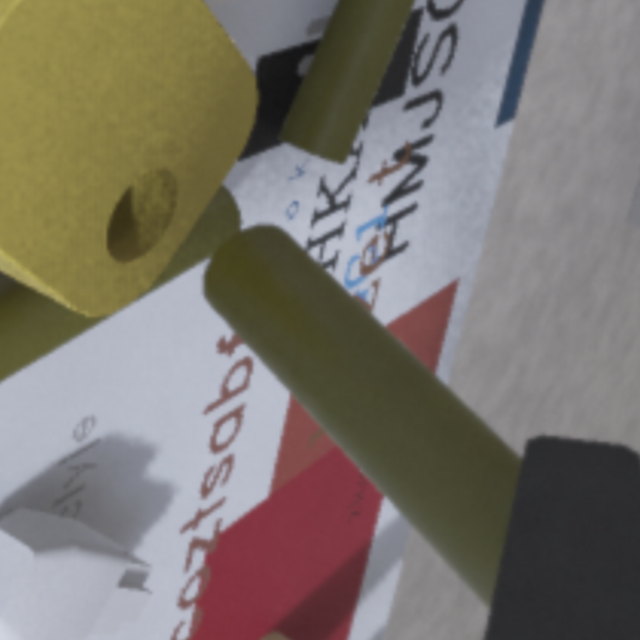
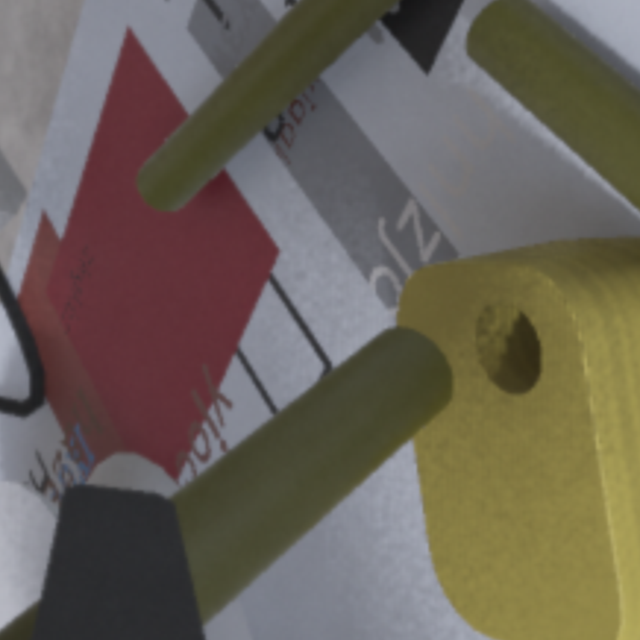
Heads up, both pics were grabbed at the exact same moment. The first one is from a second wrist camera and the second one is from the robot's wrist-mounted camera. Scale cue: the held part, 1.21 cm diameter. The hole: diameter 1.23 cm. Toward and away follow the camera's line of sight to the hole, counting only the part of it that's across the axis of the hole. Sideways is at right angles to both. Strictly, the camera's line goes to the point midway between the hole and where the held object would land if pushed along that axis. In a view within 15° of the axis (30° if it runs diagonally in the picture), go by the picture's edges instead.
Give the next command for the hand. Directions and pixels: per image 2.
Swing the held part's back end 17° toward the top of the picture and 13° further from the camera, pivoting on its leading end. Then guide it straight in.
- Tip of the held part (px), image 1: [249, 268]
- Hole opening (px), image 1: [143, 215]
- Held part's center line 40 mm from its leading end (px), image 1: [448, 473]
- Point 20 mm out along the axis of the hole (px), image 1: [274, 281]
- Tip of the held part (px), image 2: [411, 371]
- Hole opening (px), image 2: [507, 348]
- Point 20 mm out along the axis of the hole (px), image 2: [387, 376]
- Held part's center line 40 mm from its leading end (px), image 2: [214, 536]
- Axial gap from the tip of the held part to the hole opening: 16.2 mm
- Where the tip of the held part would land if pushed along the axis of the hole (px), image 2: [507, 348]
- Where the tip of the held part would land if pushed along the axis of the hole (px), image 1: [143, 215]

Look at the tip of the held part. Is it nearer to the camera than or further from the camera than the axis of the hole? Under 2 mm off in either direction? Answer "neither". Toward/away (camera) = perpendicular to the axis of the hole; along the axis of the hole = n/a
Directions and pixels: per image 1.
neither
